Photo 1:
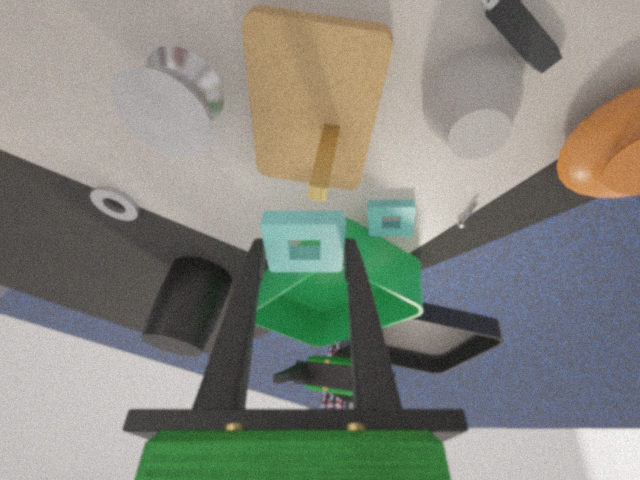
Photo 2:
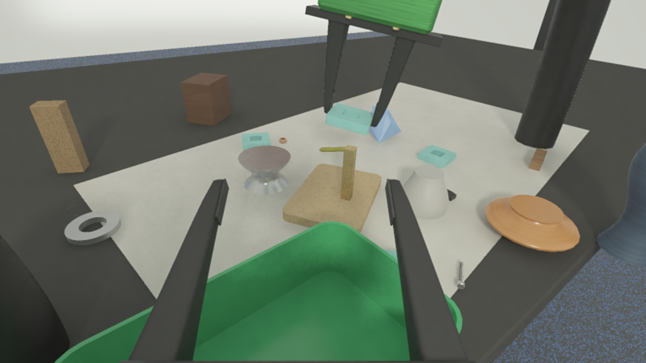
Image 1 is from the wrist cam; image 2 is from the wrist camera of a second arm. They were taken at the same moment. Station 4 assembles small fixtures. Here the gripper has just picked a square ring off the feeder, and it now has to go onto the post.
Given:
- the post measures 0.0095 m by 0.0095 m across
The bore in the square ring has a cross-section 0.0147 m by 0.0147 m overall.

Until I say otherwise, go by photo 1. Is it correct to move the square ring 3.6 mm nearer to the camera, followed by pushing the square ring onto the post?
Not yet. Swing the square ring's rear end 8.3° to the left and 3.4° further from the camera, pivoting on its leading end. Roll it 4.6° clockwise, as seen from its rear end. Then make that move, and push it straight on.
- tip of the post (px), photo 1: [317, 194]
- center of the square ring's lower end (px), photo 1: [304, 236]
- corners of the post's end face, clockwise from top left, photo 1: [308, 185], [327, 189], [325, 202], [307, 199]
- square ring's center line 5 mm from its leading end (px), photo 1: [304, 245]
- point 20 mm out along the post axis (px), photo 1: [310, 224]
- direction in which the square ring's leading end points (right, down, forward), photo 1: [0.00, -0.78, 0.62]
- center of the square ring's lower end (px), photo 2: [349, 122]
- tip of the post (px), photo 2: [350, 147]
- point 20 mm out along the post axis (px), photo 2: [352, 126]
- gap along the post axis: 24.8 mm
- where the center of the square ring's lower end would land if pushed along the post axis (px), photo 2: [347, 149]
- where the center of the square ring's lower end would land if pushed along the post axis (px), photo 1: [313, 198]
